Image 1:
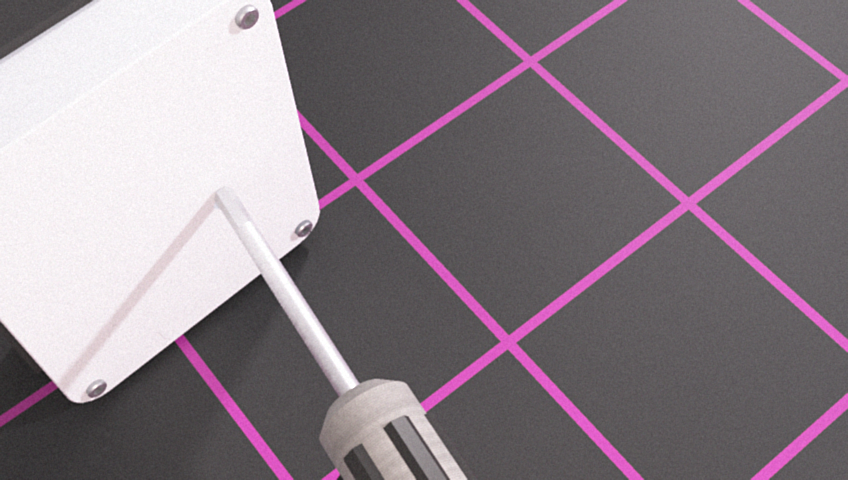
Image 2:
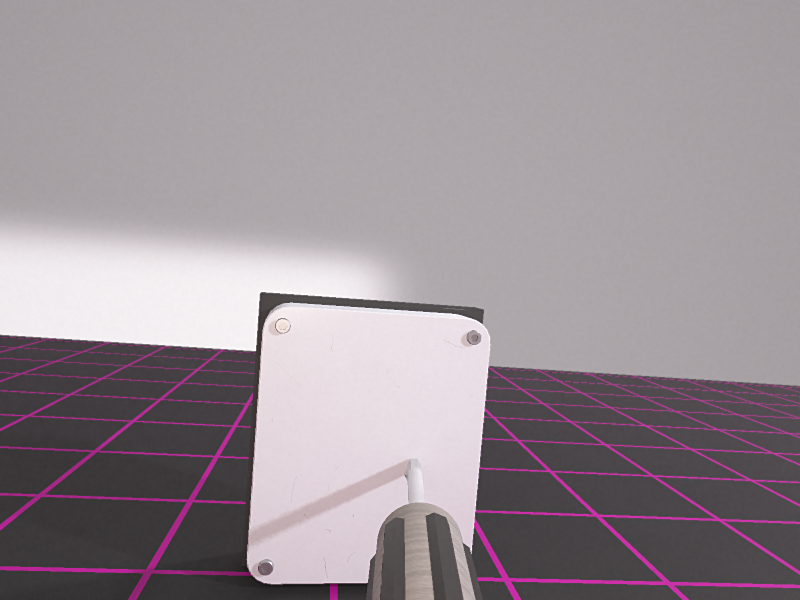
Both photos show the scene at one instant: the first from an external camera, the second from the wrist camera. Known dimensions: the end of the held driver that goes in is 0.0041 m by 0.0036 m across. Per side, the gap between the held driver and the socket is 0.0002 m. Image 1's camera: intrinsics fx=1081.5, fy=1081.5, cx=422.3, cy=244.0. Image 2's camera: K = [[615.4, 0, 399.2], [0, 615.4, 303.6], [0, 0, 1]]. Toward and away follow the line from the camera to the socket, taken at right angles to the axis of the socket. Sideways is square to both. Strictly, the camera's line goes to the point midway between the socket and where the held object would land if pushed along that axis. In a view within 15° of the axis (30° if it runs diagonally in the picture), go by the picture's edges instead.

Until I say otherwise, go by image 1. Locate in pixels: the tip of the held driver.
(222, 192)
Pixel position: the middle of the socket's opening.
(222, 201)
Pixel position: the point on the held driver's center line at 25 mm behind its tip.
(283, 287)
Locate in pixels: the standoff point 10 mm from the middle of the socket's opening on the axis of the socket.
(254, 232)
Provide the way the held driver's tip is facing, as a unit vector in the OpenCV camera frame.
[-0.53, -0.72, 0.45]
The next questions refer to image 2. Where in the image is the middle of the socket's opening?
(411, 474)
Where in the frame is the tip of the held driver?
(414, 464)
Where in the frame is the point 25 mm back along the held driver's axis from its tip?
(416, 494)
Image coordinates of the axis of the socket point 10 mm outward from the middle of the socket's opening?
(418, 486)
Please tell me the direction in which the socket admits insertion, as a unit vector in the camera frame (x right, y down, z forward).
[-0.17, -0.07, 0.98]
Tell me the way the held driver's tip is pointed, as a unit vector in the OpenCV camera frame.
[0.00, -0.04, 1.00]
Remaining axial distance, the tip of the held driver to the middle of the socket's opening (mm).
0.5 mm
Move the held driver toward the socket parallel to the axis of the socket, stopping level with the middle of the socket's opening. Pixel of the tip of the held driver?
(413, 463)
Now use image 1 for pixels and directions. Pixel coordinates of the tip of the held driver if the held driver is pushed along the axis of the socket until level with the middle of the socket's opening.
(221, 191)
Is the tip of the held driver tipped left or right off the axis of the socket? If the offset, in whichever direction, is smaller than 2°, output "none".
right
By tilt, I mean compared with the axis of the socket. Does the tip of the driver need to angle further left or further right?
Further left
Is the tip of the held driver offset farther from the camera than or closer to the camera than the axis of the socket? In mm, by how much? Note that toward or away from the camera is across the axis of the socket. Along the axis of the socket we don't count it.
3.0 mm closer
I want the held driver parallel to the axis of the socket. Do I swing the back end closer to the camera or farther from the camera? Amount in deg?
3° farther
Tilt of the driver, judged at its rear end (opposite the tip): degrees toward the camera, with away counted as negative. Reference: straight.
3°
